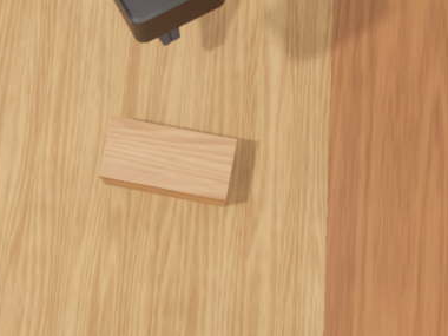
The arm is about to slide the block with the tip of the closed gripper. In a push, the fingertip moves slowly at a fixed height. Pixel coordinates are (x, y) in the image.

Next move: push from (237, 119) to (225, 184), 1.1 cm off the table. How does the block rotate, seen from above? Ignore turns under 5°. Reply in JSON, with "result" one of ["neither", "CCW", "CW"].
{"result": "CW"}
